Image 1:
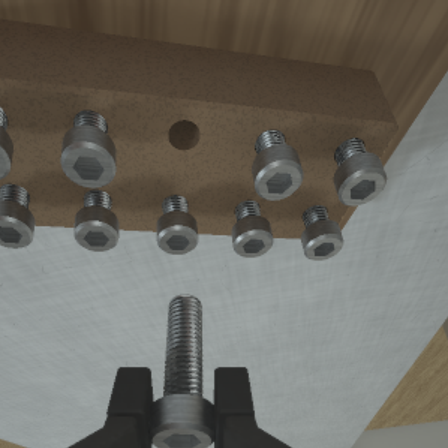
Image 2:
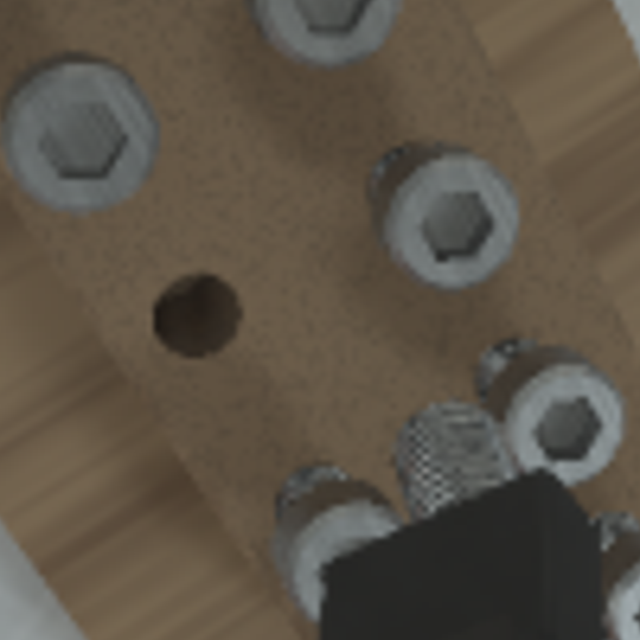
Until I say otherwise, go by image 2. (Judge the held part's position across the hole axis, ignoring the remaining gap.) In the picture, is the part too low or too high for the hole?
It's too high in the picture.
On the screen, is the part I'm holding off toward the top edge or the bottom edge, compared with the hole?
top
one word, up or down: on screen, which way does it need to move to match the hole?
down
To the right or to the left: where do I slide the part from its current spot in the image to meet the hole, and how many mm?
To the left, 13 mm
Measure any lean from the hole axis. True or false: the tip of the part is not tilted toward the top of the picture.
False
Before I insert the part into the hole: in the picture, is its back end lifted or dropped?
Dropped
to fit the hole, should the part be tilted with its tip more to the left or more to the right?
left
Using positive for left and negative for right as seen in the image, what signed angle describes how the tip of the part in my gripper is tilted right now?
-6°
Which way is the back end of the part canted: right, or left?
It's canted left.
